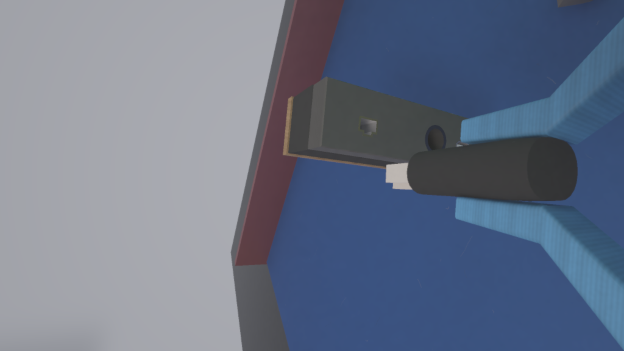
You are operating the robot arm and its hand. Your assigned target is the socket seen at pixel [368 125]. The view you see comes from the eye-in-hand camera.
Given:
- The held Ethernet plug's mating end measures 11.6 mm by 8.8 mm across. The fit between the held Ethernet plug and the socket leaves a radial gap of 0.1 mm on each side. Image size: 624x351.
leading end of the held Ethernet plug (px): (398, 174)
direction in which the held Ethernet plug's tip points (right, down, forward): [-0.34, 0.02, 0.94]
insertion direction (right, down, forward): [-0.43, -0.01, 0.90]
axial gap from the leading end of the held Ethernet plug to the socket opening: 52.6 mm
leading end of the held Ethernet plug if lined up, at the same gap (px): (445, 105)
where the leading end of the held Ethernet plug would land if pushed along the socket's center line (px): (330, 173)
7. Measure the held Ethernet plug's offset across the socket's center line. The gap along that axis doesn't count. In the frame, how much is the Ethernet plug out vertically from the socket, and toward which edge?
24.8 mm, toward the bottom edge
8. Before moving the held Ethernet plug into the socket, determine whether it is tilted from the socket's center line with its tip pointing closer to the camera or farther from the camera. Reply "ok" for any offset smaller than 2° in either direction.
farther
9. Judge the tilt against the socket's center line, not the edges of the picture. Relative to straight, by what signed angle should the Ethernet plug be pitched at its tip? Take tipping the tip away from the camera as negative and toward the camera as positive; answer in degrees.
+5°
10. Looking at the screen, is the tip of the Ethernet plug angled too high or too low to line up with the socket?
Too low
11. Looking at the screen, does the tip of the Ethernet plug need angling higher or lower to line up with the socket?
Higher
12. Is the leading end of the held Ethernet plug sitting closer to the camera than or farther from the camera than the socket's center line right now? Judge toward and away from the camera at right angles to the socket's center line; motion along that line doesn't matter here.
closer
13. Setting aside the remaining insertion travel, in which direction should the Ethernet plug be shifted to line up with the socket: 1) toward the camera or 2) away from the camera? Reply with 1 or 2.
2
